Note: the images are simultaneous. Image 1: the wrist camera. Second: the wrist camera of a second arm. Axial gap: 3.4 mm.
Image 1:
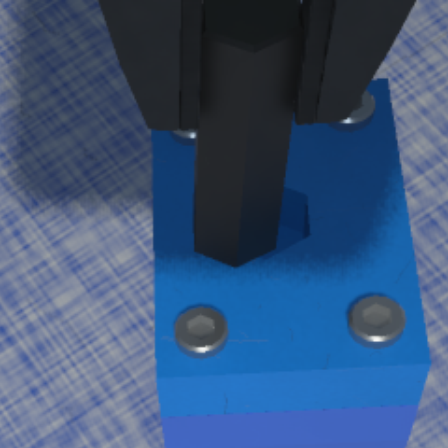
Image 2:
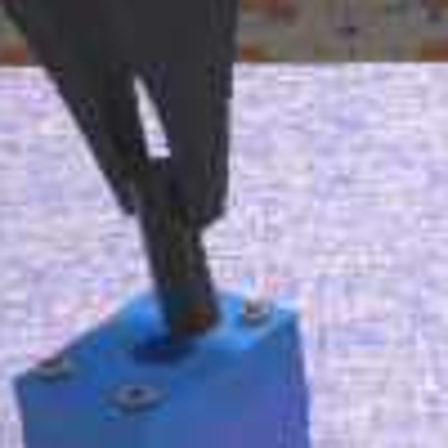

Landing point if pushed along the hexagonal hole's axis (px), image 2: (195, 342)

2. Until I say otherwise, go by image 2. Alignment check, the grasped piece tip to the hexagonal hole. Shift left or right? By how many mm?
6.1 mm left

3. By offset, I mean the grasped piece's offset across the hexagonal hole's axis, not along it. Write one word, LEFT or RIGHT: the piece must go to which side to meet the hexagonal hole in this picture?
LEFT

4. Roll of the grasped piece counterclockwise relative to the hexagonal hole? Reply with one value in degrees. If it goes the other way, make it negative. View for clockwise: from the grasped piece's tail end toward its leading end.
0
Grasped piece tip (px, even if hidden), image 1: (233, 234)
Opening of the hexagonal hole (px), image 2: (162, 349)

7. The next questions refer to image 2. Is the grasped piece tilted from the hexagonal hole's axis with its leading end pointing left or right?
Right

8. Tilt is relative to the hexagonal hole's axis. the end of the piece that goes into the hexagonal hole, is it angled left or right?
right
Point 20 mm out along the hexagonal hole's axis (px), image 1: (266, 100)
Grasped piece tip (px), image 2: (193, 325)
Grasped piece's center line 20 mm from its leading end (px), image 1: (243, 106)

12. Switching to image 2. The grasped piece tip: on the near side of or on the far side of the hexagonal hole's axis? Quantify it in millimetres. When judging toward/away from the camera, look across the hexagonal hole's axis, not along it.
0.8 mm to the far side
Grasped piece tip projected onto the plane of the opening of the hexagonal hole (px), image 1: (233, 252)
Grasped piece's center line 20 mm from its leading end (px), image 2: (169, 228)
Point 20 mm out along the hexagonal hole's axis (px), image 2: (146, 251)
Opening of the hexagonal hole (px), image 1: (262, 218)
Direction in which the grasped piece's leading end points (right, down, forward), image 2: [0.18, 0.93, 0.32]

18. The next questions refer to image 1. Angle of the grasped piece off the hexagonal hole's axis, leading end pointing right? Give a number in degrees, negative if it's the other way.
-3

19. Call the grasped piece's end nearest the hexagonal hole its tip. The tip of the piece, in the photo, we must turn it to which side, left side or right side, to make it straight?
right

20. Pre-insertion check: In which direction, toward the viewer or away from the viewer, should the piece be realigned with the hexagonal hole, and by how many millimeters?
Away from the viewer, 5.1 mm

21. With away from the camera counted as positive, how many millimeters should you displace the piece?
5.1 mm
